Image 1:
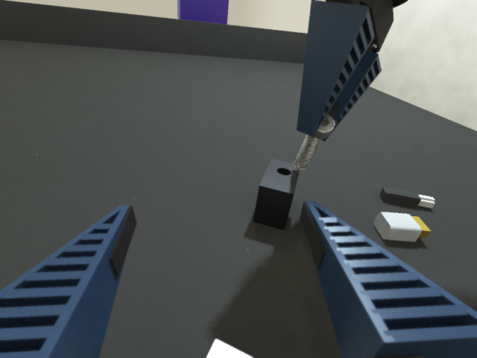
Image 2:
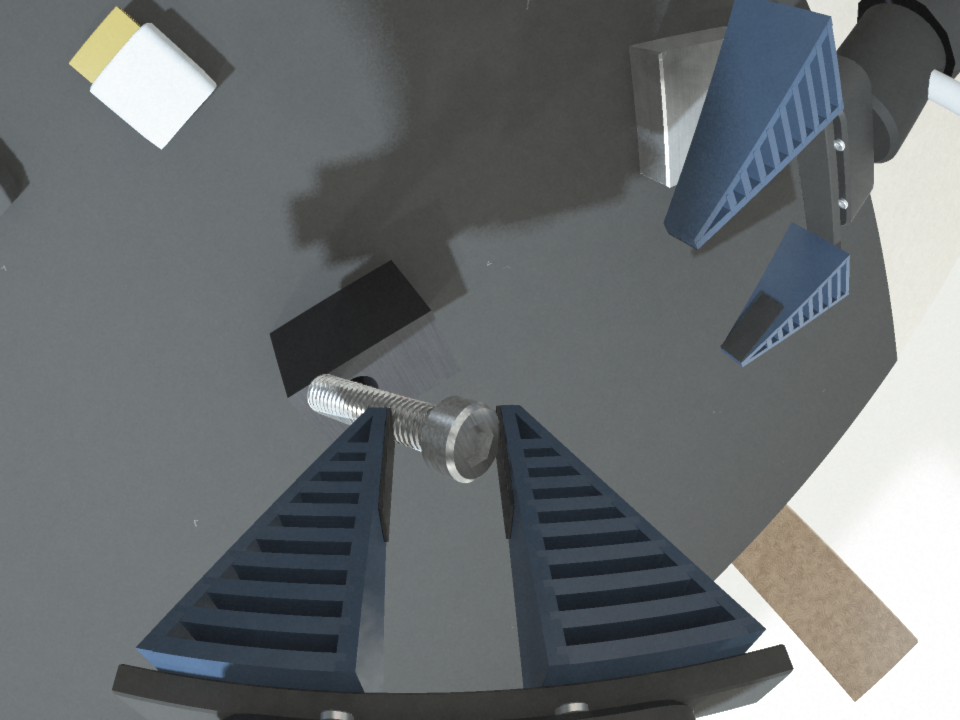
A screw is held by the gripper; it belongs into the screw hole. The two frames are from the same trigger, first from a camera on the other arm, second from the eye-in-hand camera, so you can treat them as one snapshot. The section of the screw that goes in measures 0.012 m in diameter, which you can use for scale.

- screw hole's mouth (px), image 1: (284, 171)
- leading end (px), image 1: (300, 164)
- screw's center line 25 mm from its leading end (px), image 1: (308, 149)
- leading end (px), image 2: (322, 393)
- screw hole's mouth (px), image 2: (359, 392)
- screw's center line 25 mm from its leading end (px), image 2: (375, 411)
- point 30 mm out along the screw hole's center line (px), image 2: (390, 455)
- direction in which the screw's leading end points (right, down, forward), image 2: [-0.77, -0.14, 0.63]
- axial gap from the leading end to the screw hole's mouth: 0.60 cm
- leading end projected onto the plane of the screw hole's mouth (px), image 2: (318, 381)
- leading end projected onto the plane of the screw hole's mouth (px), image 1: (298, 170)

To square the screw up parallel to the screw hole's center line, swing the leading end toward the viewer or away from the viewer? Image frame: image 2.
toward

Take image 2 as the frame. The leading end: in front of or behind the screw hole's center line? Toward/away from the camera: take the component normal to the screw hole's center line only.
in front

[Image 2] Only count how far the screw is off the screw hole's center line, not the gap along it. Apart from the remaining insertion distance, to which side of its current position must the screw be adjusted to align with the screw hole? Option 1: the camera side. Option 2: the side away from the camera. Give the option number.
2
